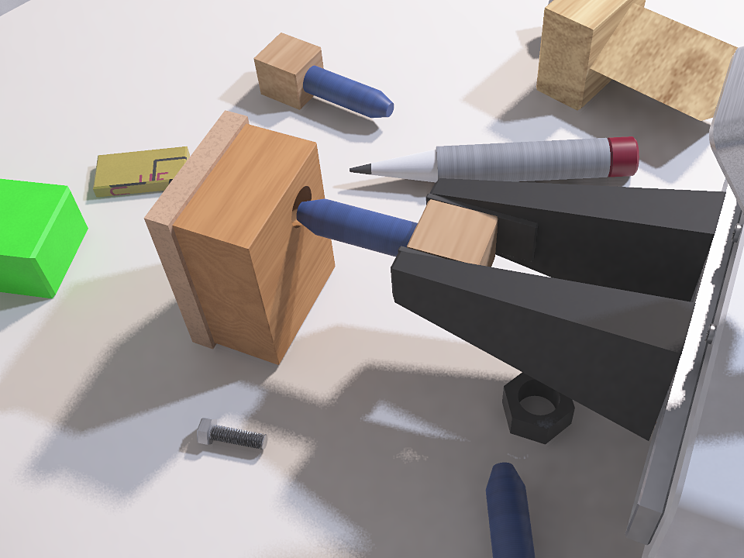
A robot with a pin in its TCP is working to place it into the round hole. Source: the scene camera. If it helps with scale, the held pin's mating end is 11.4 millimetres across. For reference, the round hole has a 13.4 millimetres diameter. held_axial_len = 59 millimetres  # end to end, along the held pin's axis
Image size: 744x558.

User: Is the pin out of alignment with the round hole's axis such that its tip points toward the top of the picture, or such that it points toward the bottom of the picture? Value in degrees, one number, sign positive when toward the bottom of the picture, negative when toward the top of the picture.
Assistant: 1
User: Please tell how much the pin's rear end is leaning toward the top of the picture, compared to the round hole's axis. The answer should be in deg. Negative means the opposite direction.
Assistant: 1
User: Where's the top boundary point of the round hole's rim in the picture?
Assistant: (307, 185)
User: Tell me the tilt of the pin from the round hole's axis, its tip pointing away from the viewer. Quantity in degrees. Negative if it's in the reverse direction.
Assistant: -1
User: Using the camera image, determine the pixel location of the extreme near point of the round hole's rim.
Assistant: (293, 204)
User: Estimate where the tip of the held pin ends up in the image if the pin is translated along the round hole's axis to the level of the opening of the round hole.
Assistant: (299, 211)
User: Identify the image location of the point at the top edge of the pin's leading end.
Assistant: (303, 201)
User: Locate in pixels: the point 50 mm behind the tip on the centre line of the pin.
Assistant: (456, 253)
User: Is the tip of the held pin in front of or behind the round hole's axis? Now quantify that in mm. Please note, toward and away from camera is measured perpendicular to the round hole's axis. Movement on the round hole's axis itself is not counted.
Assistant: In front, 0.5 mm
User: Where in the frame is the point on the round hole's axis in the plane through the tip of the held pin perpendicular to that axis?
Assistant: (302, 207)
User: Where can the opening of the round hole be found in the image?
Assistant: (301, 207)
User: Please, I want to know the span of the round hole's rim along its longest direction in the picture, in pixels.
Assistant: 44 px
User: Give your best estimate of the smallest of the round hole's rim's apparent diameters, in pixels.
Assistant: 17 px
